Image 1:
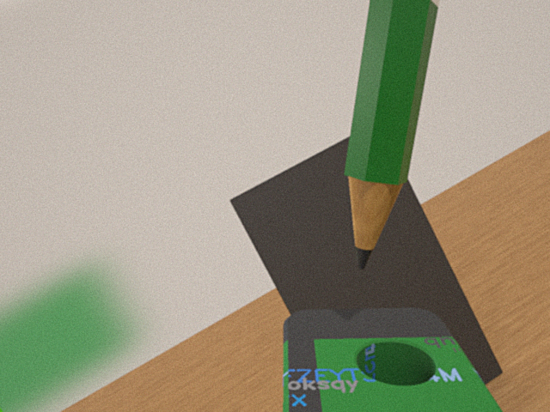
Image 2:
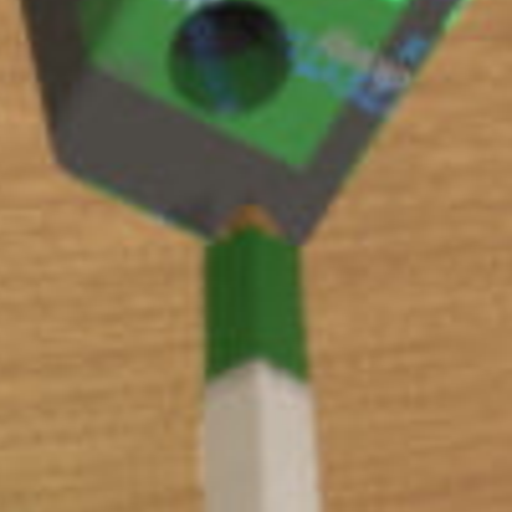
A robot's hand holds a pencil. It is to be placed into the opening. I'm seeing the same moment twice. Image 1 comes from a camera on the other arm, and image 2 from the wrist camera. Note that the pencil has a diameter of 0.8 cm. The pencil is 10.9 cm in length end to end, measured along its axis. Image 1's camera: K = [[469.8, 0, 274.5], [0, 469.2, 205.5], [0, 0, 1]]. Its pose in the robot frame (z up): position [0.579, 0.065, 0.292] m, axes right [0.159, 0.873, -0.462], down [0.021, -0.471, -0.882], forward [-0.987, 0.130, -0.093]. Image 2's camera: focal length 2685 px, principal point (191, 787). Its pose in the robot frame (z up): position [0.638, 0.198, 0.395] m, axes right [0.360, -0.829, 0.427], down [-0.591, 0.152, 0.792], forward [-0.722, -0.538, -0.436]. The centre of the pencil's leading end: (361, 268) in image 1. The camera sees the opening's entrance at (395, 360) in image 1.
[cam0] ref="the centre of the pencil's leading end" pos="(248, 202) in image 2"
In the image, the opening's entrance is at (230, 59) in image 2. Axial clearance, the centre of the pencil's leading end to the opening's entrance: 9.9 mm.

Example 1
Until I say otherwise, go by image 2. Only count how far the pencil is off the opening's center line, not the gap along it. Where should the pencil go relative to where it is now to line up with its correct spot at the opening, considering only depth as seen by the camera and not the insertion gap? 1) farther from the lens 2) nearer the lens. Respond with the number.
2
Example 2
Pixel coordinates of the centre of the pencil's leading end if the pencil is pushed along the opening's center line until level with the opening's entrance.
(229, 142)
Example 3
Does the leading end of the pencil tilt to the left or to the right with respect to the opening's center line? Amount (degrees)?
right, 7 degrees
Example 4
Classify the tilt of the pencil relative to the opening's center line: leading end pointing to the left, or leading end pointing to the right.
right
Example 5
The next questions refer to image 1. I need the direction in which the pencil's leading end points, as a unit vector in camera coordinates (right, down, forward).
[-0.11, 0.97, 0.23]
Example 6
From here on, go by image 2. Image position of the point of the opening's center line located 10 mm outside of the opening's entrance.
(250, 116)
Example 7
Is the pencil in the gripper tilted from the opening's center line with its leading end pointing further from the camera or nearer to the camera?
further
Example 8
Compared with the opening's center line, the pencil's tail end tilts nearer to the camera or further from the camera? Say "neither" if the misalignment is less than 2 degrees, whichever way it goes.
nearer
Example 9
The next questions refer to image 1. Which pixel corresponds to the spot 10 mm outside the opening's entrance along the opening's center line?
(398, 286)
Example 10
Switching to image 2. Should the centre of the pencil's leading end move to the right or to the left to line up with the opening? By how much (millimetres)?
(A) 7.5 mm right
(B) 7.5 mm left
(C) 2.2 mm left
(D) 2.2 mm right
D
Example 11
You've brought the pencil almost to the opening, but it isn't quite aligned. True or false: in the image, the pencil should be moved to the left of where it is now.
False
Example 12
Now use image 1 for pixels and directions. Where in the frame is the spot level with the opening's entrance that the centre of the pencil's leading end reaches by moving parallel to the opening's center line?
(359, 335)
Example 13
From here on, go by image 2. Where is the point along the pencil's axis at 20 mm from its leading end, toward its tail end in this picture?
(253, 324)
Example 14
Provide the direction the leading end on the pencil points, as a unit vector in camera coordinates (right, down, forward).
[0.00, -0.60, 0.80]
